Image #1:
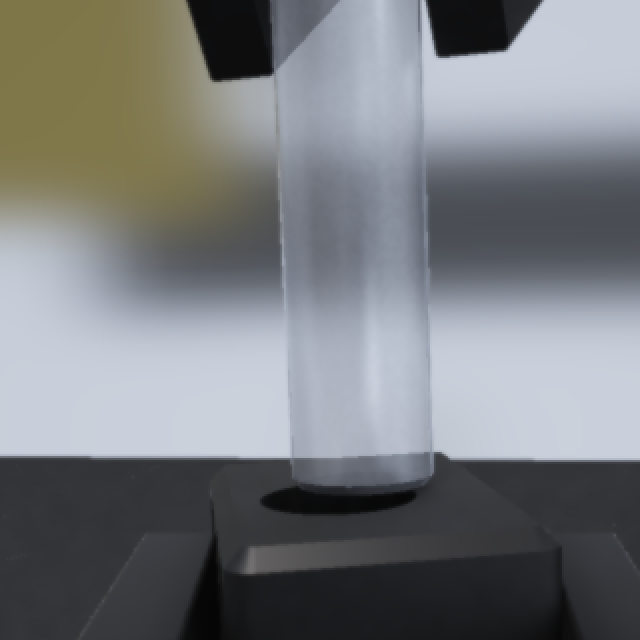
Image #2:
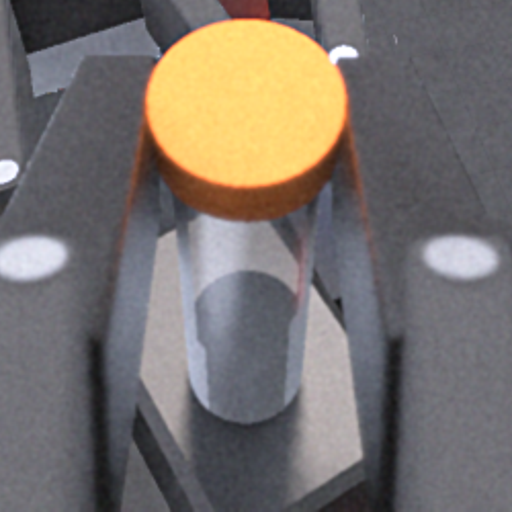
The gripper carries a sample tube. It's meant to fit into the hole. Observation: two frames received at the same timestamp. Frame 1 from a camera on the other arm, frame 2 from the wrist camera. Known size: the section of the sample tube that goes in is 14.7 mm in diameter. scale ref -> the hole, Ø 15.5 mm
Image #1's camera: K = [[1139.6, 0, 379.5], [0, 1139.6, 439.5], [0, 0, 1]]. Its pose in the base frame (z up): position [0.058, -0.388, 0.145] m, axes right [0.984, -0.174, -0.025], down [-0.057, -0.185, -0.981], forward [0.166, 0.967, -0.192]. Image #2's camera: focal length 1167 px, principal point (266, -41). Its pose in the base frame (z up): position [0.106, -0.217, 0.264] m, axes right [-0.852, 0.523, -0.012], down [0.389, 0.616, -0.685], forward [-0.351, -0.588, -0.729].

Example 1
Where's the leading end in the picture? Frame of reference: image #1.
(363, 482)
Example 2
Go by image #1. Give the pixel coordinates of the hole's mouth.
(338, 497)
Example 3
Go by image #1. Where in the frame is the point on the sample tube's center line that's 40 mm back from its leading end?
(348, 83)
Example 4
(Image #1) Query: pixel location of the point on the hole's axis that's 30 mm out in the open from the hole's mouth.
(326, 186)
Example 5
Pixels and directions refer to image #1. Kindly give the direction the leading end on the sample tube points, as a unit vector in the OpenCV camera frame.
[0.03, 0.99, 0.14]
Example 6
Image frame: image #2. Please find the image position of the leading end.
(245, 367)
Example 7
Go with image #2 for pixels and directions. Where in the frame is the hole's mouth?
(247, 323)
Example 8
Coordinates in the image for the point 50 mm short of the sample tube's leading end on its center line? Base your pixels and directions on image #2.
(246, 168)
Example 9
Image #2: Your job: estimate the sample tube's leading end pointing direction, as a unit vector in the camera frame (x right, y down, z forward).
[-0.01, 0.65, 0.76]
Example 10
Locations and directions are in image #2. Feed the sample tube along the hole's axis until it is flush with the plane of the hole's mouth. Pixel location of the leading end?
(245, 368)
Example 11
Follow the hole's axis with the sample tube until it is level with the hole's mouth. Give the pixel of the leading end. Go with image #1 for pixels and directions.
(363, 485)
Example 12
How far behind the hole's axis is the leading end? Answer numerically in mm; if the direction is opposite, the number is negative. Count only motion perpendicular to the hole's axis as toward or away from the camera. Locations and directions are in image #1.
6
